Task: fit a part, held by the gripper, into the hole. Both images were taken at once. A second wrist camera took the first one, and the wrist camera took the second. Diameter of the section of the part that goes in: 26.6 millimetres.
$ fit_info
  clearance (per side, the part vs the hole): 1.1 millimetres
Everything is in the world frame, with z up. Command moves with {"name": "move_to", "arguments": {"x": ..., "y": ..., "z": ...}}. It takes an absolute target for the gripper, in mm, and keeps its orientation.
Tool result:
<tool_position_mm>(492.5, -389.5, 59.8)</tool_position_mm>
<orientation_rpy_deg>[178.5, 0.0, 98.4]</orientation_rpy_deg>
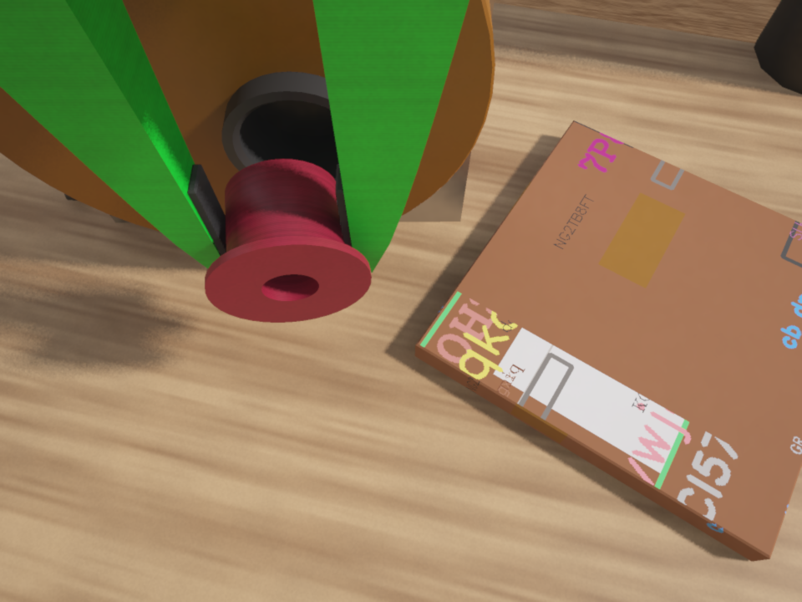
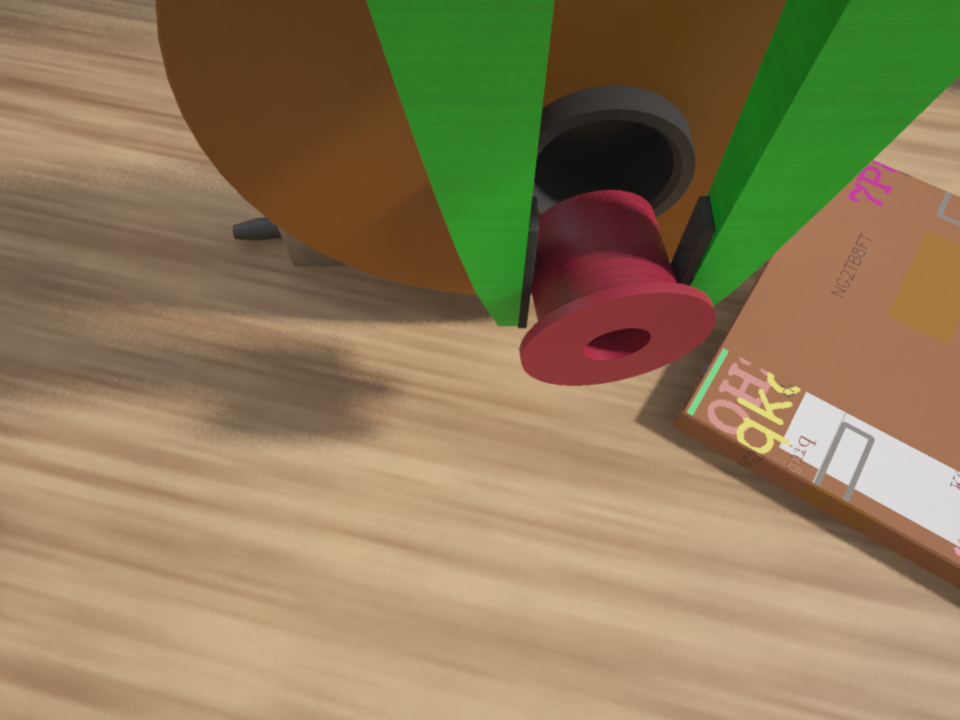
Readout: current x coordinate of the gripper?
492.5
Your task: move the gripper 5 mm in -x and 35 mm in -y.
{"name": "move_to", "arguments": {"x": 487.5, "y": -424.5, "z": 59.8}}
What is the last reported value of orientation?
[178.5, 0.0, 98.4]
